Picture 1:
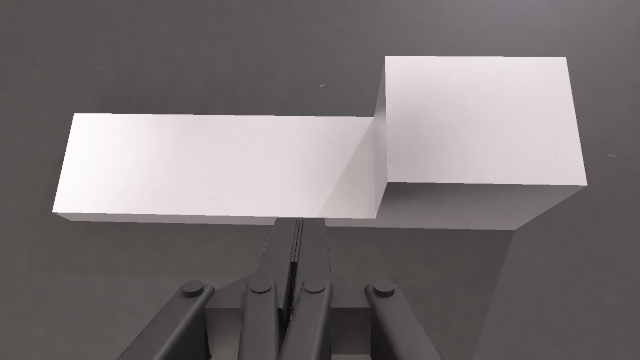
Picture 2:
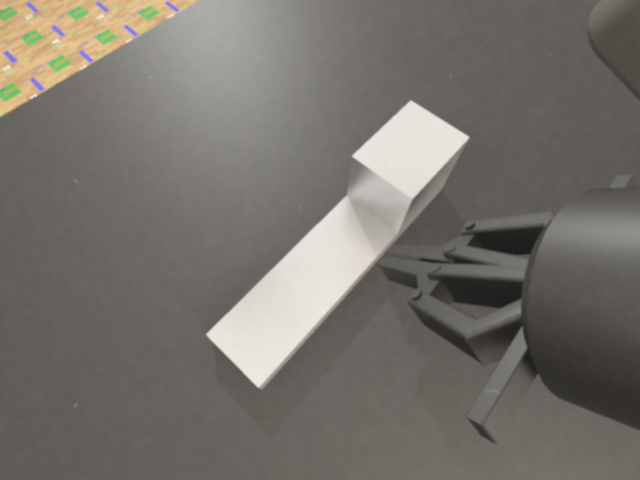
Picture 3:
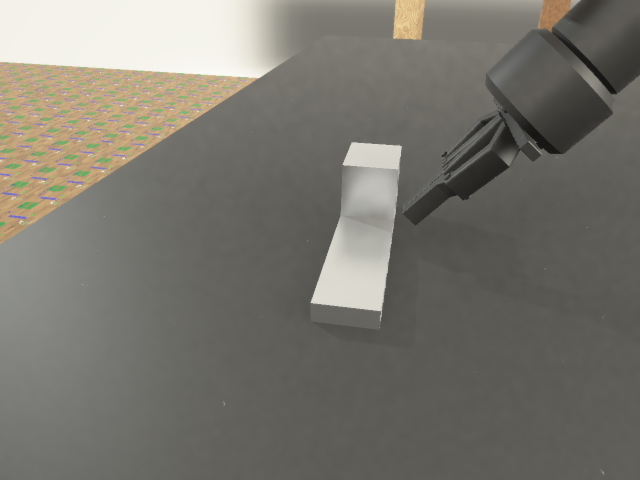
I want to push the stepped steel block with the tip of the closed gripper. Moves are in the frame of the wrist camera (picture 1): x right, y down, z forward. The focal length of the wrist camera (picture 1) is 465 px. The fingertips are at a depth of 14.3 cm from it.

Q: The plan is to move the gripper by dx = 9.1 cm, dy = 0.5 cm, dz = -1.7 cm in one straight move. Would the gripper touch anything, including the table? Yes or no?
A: No

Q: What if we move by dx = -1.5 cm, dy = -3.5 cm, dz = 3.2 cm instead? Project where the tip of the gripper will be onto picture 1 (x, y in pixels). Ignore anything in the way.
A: [263, 131]

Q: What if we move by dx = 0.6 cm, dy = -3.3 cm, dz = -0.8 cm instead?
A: [321, 126]

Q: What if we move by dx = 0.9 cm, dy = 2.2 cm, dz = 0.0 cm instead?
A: [329, 308]

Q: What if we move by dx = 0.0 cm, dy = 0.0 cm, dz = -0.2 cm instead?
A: [300, 237]

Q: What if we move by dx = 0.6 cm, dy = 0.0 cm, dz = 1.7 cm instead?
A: [321, 230]

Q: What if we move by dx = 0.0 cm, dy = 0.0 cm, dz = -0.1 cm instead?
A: [300, 236]
